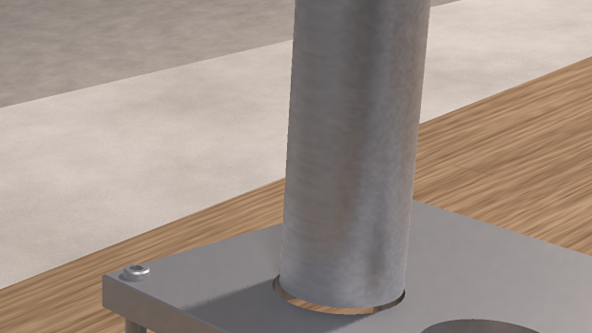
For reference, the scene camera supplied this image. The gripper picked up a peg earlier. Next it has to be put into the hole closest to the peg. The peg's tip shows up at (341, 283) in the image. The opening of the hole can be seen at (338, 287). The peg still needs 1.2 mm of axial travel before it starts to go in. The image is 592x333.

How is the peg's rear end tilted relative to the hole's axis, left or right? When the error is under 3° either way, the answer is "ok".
ok
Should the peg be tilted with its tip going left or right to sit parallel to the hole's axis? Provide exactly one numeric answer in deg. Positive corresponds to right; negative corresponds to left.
0
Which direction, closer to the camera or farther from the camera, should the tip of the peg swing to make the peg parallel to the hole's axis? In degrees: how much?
0°
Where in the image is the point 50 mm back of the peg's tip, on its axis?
(357, 63)
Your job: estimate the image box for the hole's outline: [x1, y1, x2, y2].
[272, 263, 405, 314]
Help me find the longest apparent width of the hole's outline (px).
133 px
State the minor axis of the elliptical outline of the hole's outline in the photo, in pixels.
49 px
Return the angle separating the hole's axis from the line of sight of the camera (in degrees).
68°
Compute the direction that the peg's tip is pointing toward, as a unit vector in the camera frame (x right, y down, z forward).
[-0.04, 0.94, 0.35]
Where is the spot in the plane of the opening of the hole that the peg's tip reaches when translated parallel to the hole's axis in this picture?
(341, 288)
